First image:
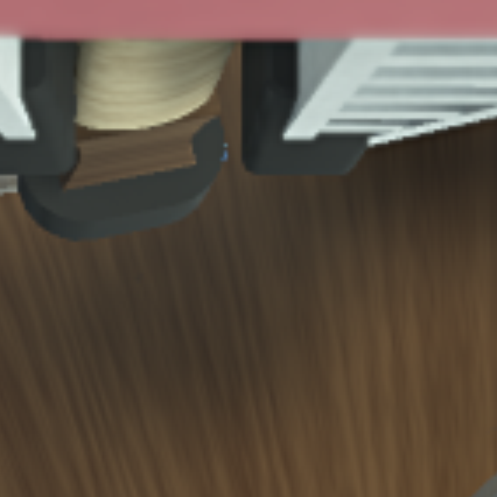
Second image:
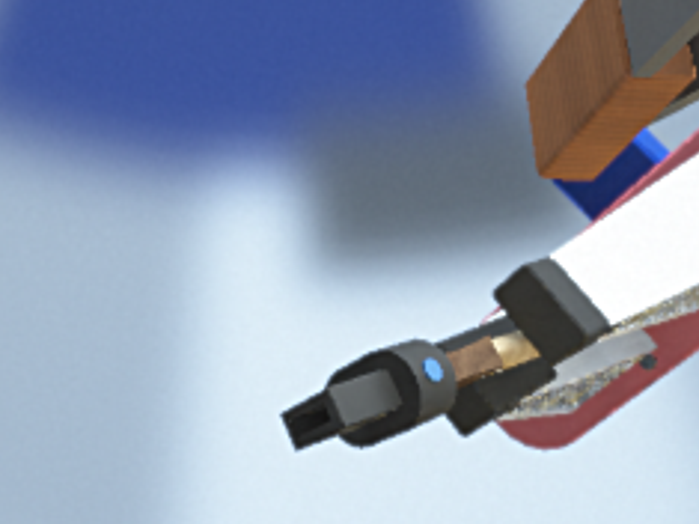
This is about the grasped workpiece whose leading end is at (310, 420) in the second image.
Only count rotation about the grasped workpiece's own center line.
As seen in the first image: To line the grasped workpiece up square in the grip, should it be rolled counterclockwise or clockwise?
Clockwise
